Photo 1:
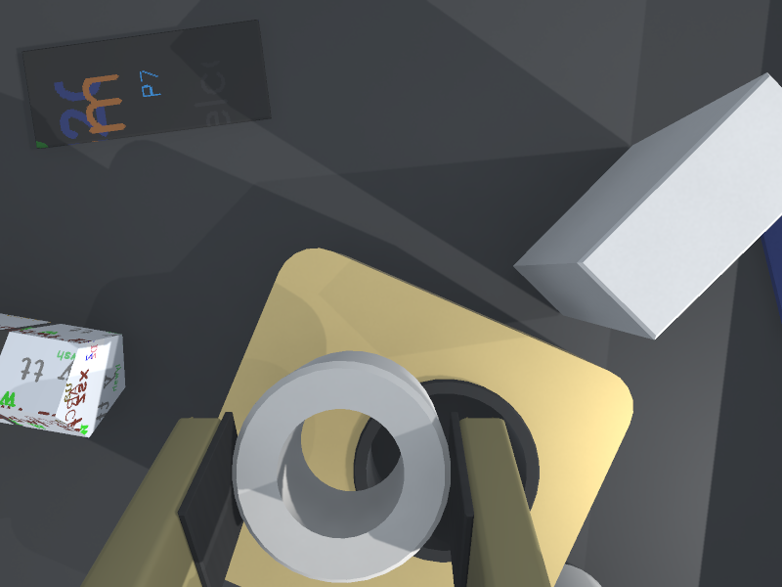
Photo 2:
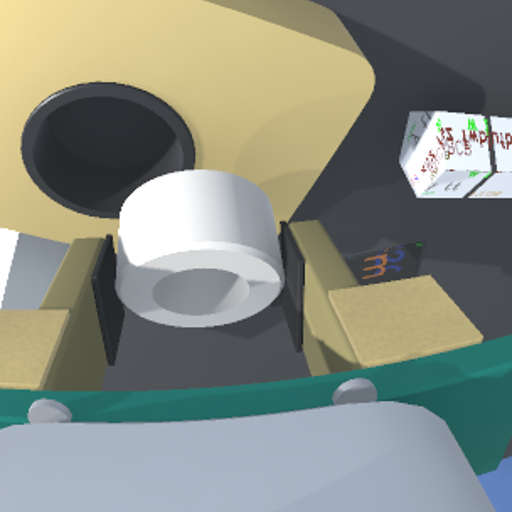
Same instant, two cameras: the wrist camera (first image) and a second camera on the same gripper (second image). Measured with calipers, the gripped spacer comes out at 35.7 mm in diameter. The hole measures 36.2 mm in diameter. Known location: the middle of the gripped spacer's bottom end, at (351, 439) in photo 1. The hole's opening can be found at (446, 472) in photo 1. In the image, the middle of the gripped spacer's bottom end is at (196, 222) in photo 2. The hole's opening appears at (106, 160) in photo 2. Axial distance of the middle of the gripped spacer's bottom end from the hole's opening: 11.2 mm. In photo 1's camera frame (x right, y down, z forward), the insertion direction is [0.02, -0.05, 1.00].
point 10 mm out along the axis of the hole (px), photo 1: (451, 493)
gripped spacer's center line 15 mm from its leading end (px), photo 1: (343, 464)
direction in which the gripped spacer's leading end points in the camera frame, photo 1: [0.01, 0.03, 1.00]
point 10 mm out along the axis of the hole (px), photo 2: (102, 189)
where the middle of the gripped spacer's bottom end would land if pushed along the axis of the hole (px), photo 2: (194, 188)
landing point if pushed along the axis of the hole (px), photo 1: (356, 421)

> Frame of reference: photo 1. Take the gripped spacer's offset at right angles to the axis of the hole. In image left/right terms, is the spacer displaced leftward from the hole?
Yes

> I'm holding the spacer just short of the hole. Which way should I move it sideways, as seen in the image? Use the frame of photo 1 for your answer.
Right.

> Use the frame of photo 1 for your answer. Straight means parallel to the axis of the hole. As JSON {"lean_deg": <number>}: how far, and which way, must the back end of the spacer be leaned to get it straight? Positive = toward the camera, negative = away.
{"lean_deg": -4}

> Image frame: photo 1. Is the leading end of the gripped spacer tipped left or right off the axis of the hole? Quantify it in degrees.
0 degrees

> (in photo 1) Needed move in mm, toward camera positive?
-11.7 mm

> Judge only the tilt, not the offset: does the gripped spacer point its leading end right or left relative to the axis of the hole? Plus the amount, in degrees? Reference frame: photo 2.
0 degrees
